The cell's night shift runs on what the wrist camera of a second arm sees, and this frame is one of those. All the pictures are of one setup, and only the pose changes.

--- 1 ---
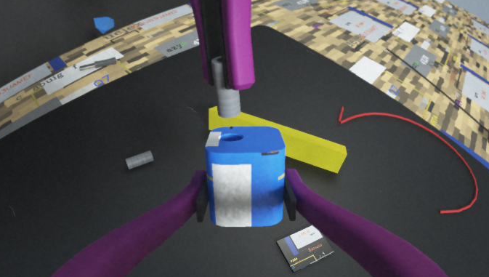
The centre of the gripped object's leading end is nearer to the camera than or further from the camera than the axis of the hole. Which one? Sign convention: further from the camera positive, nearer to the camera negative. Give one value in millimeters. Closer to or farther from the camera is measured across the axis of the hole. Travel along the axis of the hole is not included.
-3.4
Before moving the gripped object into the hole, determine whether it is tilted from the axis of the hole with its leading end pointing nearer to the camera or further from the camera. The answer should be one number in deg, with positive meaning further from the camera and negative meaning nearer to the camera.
+15
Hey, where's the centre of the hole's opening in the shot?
x=231, y=137
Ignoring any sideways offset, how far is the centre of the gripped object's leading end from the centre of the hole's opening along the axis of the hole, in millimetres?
10.8 mm

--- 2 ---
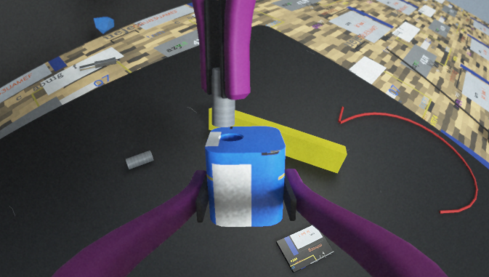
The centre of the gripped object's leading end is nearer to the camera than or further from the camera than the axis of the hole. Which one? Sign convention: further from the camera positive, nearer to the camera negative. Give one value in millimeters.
-3.1
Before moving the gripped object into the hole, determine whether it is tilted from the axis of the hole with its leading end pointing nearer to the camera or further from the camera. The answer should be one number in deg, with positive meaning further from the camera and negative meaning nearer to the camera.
+1
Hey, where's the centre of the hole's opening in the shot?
x=231, y=137
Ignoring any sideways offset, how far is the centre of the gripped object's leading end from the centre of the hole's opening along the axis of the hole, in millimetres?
6.4 mm

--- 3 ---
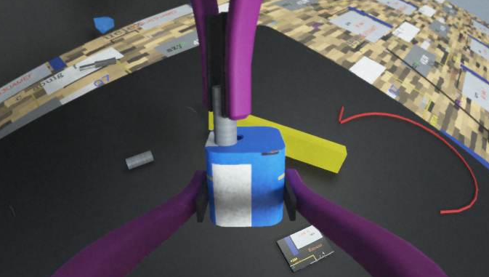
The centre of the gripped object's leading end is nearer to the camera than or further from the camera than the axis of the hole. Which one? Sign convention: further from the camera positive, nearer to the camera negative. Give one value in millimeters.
-6.2
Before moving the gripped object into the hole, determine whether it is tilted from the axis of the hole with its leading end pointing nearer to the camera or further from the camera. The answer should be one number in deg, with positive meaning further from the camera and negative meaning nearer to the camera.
+1
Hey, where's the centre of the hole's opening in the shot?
x=231, y=137
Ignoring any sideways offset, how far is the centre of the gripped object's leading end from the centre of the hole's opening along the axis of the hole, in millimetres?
0.2 mm

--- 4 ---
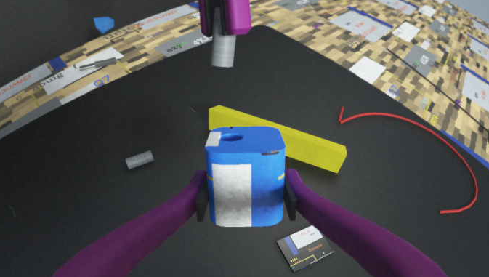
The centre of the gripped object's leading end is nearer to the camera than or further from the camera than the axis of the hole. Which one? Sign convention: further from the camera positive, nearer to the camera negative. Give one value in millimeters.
-1.6
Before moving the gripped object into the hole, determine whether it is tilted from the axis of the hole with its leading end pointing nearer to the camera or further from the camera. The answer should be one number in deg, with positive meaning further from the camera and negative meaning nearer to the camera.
+3
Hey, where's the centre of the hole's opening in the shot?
x=231, y=137
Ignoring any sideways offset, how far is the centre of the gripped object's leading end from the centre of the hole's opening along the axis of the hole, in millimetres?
28.4 mm

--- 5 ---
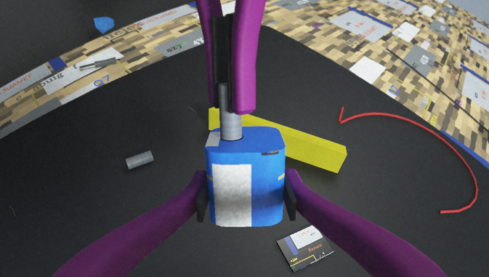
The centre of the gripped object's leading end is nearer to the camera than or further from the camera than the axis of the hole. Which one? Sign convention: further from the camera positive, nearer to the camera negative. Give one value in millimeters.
0.0
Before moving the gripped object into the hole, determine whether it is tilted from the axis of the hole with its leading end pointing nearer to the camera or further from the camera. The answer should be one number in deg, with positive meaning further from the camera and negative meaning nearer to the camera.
0
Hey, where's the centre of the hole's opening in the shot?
x=231, y=137
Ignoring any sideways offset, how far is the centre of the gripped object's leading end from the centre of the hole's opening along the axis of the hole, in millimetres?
0.1 mm

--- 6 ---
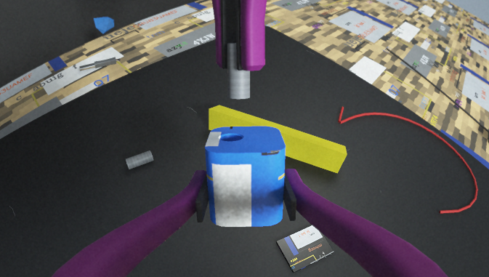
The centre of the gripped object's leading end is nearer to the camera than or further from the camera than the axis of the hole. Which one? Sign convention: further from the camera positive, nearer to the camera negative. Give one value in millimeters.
+2.2
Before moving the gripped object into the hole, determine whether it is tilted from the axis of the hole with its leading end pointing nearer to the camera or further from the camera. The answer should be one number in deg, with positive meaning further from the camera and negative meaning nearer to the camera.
-1
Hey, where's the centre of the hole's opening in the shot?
x=231, y=137
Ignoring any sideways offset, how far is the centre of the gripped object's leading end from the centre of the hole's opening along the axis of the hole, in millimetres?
15.5 mm

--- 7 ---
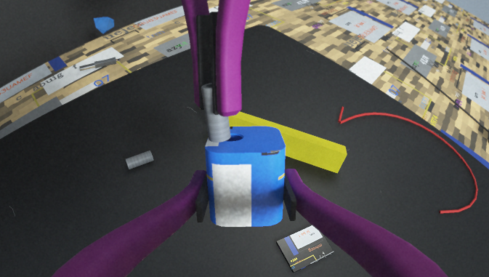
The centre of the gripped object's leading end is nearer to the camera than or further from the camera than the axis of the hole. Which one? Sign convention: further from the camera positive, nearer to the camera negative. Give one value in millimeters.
-2.1
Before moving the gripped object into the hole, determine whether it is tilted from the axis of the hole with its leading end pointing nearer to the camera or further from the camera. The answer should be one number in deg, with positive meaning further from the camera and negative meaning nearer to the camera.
+5
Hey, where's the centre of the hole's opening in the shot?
x=231, y=137
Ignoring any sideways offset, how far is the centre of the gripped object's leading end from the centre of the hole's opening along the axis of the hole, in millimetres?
0.7 mm

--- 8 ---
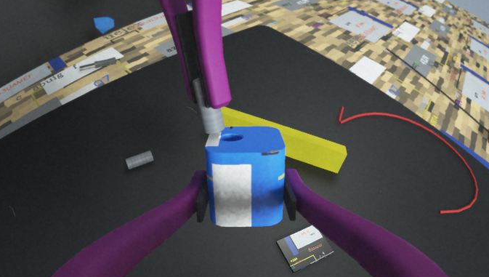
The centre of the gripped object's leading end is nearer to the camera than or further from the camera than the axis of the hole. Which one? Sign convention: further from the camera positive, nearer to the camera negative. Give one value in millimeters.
+2.4
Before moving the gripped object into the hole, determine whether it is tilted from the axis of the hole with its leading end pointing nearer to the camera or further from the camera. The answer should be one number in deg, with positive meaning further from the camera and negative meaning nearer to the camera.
+5
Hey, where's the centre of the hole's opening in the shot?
x=231, y=137
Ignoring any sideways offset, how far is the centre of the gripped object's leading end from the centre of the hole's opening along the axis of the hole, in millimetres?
2.8 mm
